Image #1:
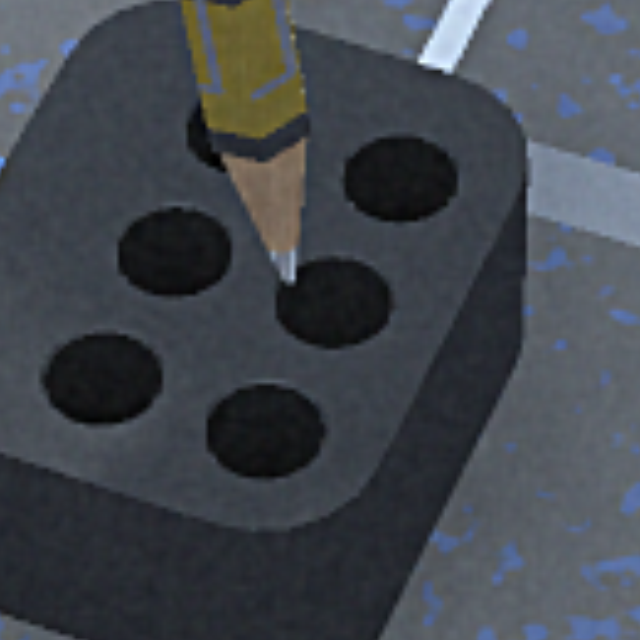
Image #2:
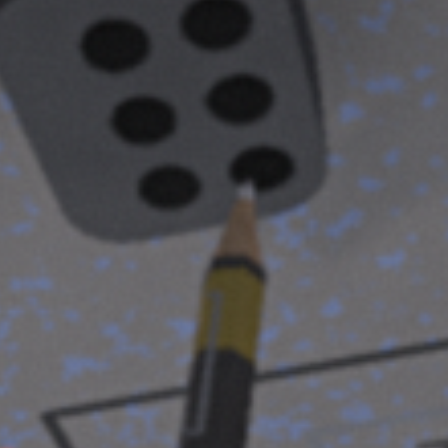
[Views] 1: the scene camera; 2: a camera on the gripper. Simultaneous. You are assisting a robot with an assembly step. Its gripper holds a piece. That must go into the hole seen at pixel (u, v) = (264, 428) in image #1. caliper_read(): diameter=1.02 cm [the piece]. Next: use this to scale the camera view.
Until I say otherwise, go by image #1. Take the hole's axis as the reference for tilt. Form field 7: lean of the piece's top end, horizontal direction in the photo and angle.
Left, 6°

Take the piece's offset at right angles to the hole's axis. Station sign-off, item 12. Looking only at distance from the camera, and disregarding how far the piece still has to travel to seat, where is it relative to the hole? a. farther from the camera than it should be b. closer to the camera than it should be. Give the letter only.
a

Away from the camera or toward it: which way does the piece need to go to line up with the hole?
toward

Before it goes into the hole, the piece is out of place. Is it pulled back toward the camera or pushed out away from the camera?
Pushed out

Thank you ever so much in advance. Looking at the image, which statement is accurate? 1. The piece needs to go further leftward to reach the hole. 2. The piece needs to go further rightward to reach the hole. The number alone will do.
1

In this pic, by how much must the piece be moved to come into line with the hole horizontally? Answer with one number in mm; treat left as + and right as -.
+2.9 mm

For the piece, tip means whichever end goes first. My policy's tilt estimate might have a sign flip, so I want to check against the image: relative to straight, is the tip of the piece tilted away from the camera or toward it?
The tip is tilted toward the camera.

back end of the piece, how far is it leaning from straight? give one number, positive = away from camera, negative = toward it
+5°
